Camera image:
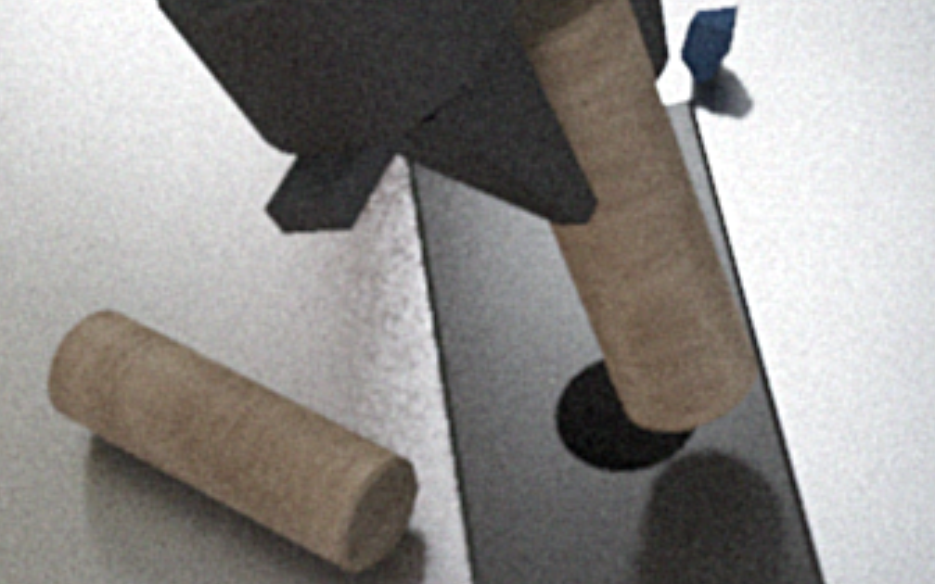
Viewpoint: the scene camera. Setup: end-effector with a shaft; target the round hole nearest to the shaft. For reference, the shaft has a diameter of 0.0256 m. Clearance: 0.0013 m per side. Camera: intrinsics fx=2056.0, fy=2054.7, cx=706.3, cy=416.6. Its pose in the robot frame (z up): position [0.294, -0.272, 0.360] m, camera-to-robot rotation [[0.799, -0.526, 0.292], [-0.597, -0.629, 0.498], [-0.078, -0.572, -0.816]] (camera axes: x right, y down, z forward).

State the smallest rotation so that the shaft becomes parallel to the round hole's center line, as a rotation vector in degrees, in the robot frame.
[20, 0, 0]
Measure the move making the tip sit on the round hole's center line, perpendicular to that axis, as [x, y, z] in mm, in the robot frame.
[-6.5, 14.7, 0.0]
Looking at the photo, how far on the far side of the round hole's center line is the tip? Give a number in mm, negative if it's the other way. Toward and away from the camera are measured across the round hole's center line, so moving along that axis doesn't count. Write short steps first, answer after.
Tip at [692, 389], round hole at [627, 411]
Gap along the axis ≈ 17.4 mm
Pushed straight in, it lands at [700, 442]
Its miss has a component of 42.3 px towards the camera
Scale that way ≈ 4.28 px/mm
Offset = 42.3 / 4.28 = 9.9 mm
So: -9.9
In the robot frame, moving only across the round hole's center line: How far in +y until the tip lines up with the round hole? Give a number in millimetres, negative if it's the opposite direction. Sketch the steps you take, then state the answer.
Move right ≈ -12.7 mm, along [0.88, -0.47, 0.00]
Move away from the camera ≈ 9.9 mm, along [0.47, 0.88, 0.00]
y: -12.7 × -0.47 + 9.9 × 0.88 = 14.7 mm
So: 14.7
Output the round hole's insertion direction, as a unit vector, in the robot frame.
[0.00, 0.00, -1.00]
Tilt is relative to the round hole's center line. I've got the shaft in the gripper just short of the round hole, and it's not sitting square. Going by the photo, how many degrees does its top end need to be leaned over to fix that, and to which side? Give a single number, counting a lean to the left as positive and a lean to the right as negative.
-10°
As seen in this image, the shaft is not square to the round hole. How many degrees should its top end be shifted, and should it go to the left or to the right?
10 degrees, to the right
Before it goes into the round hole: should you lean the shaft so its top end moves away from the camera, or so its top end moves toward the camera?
toward
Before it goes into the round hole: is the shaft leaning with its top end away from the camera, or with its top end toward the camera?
away
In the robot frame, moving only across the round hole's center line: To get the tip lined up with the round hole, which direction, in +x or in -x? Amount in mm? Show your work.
Move right ≈ -12.7 mm, along [0.88, -0.47, 0.00]
Move away from the camera ≈ 9.9 mm, along [0.47, 0.88, 0.00]
x: -12.7 × 0.88 + 9.9 × 0.47 = -6.5 mm
So: 6.5 mm -x
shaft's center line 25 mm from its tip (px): [650, 280]
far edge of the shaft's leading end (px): [688, 352]
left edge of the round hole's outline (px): [554, 424]
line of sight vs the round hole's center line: 36°
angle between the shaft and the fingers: 12°
